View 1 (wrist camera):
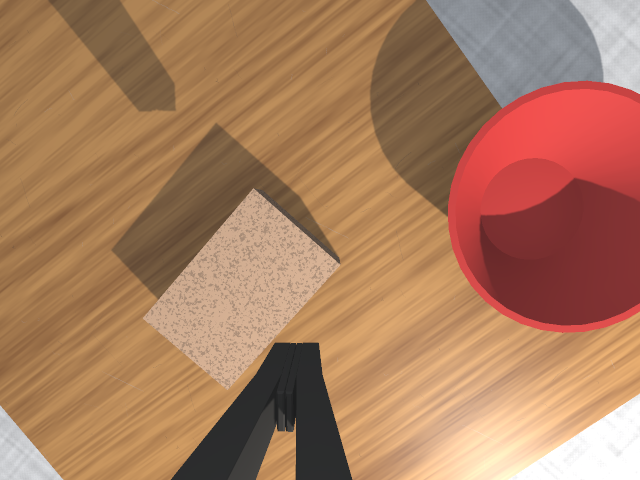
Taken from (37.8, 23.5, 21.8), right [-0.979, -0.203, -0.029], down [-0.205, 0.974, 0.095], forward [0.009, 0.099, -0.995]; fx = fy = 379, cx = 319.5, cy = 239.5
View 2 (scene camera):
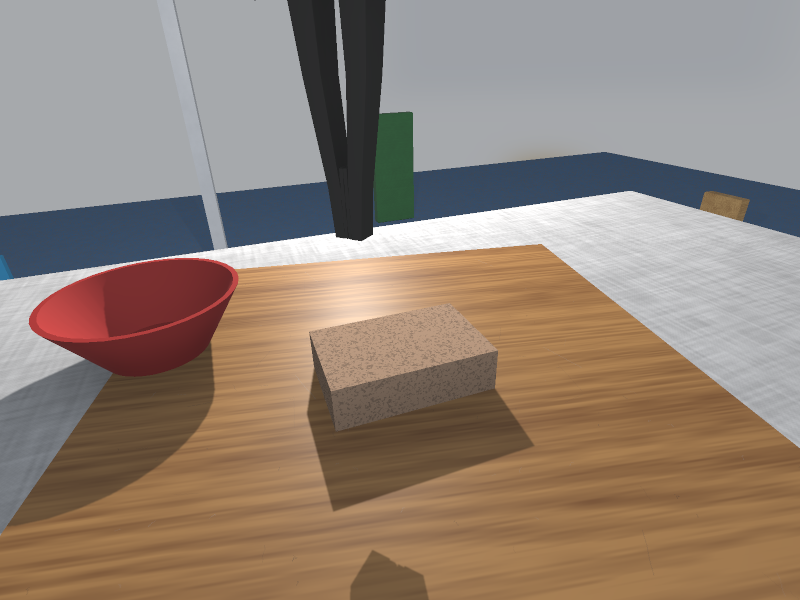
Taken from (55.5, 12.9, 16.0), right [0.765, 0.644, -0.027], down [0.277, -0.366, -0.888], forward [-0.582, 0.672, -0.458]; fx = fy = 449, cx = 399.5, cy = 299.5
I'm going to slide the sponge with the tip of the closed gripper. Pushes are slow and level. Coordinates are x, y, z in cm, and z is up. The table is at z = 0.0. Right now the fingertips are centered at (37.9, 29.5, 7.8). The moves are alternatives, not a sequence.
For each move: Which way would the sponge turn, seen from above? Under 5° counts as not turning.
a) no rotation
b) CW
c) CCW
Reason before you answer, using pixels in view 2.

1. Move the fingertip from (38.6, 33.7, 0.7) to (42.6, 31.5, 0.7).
Center of mass: (400, 359)
Path: (413, 319) to (441, 354)
Looking along the push, its line passes 2.8 cm left of the center of mass.
Pushing on the left turns it clockwise.
Answer: b

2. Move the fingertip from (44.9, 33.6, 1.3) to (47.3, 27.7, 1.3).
Center of mass: (400, 359)
Path: (493, 342) to (475, 413)
Looking along the push, its line passes 4.9 cm left of the center of mass.
Pushing on the left turns it clockwise.
Answer: b

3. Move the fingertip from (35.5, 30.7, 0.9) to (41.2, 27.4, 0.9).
Center of mass: (400, 359)
Path: (349, 321) to (378, 374)
Looking along the push, its line passes 1.5 cm right of the center of mass.
Pushing on the right turns it counterclockwise.
Answer: c

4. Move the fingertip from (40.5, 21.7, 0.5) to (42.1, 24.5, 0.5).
Center of mass: (400, 359)
Path: (288, 432) to (352, 415)
Looking along the push, its line passes 2.7 cm right of the center of mass.
Pushing on the right turns it counterclockwise.
Answer: c

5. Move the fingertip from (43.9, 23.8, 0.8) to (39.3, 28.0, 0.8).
Center of mass: (400, 359)
Path: (367, 435) to (361, 360)
Looking along the push, its line passes 2.2 cm left of the center of mass.
Pushing on the left turns it clockwise.
Answer: b
